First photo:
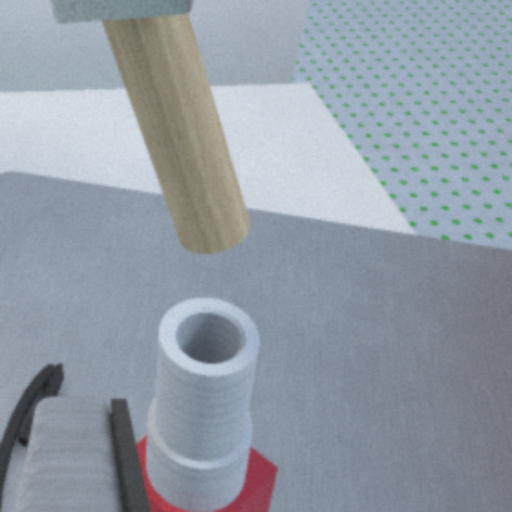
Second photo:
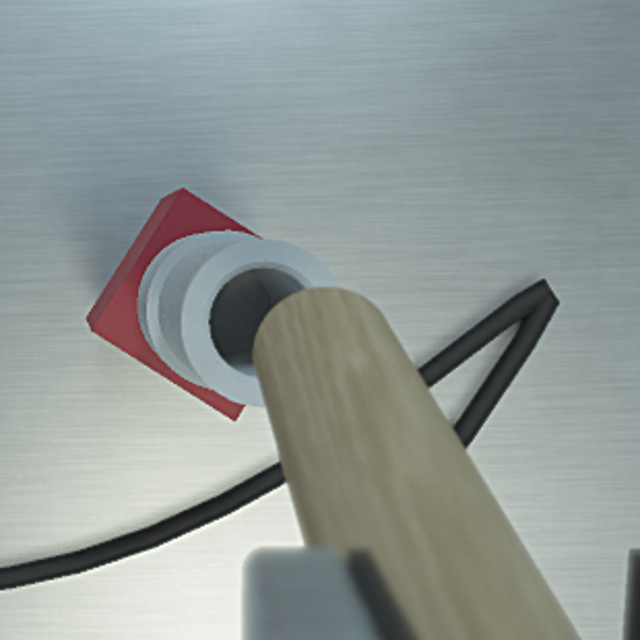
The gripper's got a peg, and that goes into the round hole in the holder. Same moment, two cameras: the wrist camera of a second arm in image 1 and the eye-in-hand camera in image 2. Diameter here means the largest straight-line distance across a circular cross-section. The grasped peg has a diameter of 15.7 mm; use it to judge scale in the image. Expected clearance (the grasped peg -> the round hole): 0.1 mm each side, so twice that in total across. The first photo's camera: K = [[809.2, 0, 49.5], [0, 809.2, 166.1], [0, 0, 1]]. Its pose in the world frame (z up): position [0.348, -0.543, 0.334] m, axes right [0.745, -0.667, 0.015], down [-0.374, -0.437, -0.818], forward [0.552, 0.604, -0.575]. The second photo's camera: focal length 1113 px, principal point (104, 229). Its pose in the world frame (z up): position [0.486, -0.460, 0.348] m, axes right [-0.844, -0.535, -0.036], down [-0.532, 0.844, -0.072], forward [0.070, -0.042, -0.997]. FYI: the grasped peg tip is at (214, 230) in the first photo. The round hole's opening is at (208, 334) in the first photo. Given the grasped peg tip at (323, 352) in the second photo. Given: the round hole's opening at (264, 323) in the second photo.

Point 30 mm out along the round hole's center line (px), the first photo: (217, 246)
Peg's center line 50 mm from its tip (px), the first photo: (147, 25)
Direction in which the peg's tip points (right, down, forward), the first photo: [0.35, 0.81, 0.47]
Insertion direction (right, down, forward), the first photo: [0.06, 0.78, 0.62]
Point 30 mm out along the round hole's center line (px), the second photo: (313, 339)
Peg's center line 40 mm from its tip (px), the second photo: (413, 559)
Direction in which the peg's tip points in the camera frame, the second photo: [0.01, -0.30, 0.95]
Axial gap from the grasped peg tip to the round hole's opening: 34.8 mm
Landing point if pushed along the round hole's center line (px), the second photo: (264, 330)
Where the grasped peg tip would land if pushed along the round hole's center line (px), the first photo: (204, 334)

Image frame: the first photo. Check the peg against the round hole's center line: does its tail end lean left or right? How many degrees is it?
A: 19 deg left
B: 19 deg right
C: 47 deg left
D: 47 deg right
A

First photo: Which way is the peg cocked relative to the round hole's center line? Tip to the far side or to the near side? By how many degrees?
Near side, 4 deg

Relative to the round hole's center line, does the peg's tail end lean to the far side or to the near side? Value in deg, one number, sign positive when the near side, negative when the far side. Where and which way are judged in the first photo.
-4

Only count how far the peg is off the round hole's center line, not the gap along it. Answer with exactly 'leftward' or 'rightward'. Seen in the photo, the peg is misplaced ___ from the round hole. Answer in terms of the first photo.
leftward

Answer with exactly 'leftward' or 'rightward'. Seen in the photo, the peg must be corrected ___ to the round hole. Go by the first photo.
rightward

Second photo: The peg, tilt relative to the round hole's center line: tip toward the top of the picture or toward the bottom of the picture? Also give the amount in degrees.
Up, 19 deg

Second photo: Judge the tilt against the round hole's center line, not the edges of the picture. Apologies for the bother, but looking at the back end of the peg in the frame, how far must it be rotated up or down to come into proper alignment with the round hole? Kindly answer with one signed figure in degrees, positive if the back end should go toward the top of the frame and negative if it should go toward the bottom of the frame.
+19°
